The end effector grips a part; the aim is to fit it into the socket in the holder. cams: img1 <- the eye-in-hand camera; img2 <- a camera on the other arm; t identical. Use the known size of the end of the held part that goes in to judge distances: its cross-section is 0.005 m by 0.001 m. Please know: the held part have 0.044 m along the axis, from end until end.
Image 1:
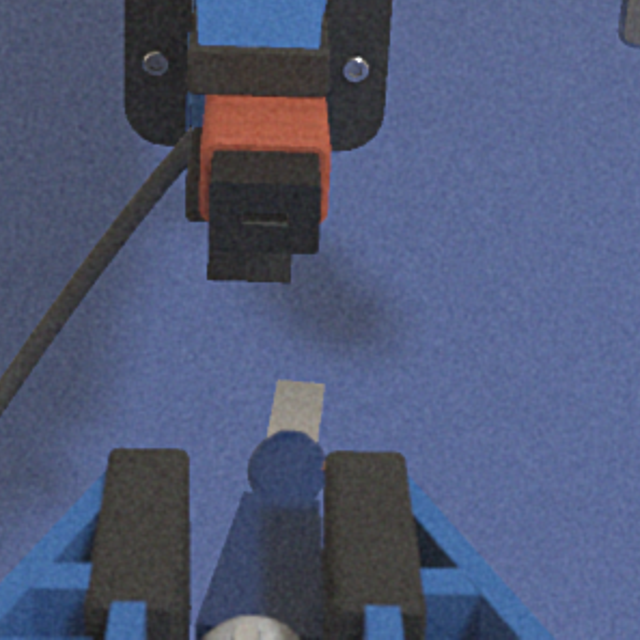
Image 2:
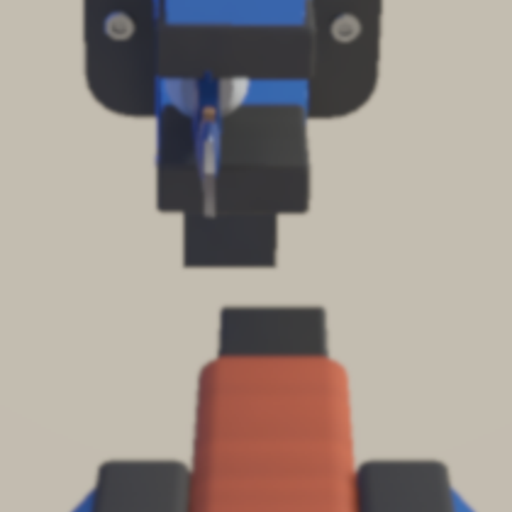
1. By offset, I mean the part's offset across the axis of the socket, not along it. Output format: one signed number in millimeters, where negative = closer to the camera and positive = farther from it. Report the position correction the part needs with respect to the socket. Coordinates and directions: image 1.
-6.8

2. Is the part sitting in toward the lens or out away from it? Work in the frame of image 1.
out

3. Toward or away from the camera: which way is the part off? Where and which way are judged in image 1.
Away from the camera

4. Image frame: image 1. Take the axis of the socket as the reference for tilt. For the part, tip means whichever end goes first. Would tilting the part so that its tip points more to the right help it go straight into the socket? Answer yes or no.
no

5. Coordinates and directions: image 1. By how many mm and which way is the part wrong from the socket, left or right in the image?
3.7 mm right

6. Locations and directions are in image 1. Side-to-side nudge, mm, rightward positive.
-3.7 mm

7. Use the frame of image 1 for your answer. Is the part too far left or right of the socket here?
right

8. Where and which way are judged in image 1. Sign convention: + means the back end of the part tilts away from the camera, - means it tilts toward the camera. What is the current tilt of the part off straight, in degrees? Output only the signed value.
+3

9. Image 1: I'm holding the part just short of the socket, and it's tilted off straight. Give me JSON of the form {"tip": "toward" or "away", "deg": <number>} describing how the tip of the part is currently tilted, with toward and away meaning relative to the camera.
{"tip": "toward", "deg": 3}

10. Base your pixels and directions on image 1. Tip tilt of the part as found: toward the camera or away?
As found, the tip is tilted 3° toward the camera.
